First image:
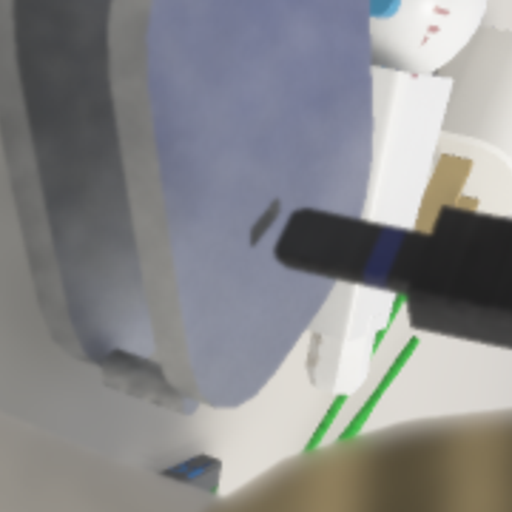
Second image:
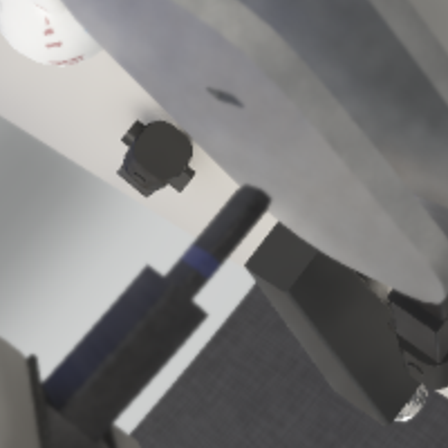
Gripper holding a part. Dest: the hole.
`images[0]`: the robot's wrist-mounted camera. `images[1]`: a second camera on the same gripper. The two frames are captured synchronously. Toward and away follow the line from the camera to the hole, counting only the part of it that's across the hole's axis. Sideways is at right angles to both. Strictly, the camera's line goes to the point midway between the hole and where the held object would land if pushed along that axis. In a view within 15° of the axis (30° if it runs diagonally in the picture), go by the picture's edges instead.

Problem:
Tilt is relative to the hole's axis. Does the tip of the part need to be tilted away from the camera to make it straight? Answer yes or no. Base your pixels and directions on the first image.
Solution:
yes
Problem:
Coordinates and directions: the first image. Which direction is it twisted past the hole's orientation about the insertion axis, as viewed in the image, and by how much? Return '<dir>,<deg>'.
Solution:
counterclockwise,13
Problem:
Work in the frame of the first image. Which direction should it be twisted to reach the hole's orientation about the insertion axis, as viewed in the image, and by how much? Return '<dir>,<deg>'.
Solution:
clockwise,13
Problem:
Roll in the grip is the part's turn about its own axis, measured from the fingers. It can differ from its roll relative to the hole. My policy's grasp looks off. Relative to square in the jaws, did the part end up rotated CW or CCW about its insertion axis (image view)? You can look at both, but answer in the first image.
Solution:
CCW
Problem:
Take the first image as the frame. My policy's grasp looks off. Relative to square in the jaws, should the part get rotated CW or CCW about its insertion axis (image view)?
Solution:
CW
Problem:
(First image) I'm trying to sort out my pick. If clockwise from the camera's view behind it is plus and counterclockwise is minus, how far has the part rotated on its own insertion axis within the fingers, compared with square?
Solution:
-13°
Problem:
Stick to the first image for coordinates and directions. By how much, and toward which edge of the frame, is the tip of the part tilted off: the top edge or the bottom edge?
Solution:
2° toward the bottom edge
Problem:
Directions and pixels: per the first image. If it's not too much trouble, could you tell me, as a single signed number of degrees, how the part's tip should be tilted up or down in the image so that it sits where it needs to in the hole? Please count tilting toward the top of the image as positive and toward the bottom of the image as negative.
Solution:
+2°
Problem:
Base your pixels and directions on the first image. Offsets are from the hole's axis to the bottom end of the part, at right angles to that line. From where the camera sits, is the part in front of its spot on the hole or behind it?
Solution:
in front
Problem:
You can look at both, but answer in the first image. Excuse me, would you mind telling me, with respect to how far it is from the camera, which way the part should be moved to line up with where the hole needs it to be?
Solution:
Farther from the camera
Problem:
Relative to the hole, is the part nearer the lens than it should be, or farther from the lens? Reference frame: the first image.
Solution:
Nearer
